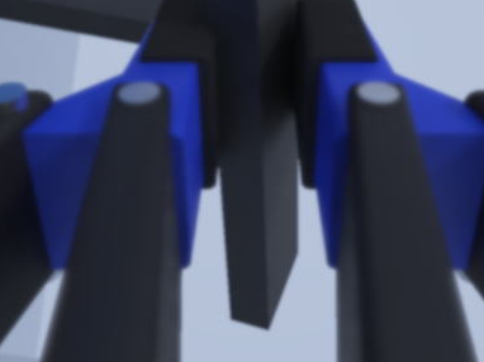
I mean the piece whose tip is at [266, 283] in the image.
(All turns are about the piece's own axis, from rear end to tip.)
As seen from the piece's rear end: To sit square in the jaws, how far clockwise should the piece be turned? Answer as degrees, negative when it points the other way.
-19
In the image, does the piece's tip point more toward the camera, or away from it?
Away
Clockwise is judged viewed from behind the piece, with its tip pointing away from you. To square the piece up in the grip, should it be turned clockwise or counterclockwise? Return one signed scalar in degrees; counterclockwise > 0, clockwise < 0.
19
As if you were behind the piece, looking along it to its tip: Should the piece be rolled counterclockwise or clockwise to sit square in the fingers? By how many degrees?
19 degrees counterclockwise
